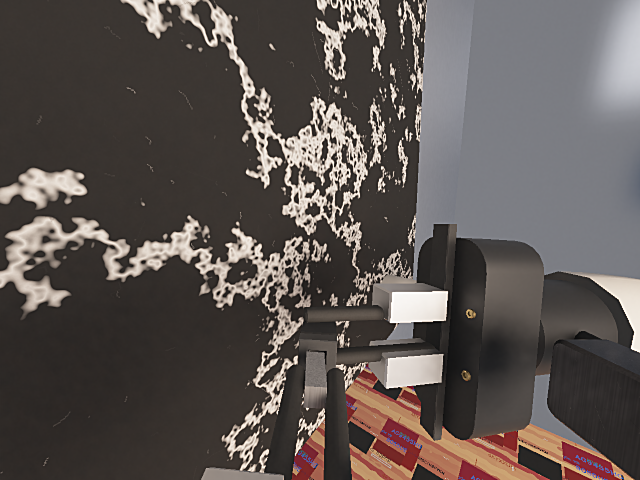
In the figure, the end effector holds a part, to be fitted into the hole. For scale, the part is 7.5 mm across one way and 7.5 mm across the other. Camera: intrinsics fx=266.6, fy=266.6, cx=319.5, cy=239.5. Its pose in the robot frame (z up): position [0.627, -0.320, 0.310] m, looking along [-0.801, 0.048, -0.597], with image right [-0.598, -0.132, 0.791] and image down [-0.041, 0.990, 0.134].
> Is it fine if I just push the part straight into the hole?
Not yet. Tilt the part's rear end 3.2° to the left, pivoting on its leading end. Move the part 0.9 mm to the right and 1.8 mm further from the camera. Then slide it straight in.
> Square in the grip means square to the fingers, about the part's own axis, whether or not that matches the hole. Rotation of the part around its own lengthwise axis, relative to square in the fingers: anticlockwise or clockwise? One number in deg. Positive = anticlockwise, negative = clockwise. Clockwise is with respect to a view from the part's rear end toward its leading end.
0.0
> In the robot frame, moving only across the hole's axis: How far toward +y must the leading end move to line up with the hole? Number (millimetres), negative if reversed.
1.8
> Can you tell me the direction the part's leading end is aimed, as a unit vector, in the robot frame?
[-0.78, -0.01, -0.63]
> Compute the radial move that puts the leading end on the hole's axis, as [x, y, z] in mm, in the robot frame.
[-0.6, 1.8, 0.8]
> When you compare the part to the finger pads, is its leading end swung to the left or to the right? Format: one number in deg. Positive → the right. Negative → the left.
-3.2
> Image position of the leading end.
(314, 360)
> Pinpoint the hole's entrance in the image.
(317, 359)
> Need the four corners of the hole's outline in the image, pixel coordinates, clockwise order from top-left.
(308, 350), (326, 351), (325, 368), (307, 367)
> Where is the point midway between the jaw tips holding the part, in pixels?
(315, 376)
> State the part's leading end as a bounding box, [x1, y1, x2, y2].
[305, 351, 324, 369]
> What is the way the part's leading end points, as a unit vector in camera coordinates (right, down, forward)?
[-0.03, -0.06, 1.00]
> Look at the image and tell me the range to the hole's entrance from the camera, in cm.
13.1 cm
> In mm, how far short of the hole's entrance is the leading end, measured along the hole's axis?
4.8 mm
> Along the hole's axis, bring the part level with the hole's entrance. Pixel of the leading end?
(315, 355)
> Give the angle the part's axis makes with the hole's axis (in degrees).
3.3°
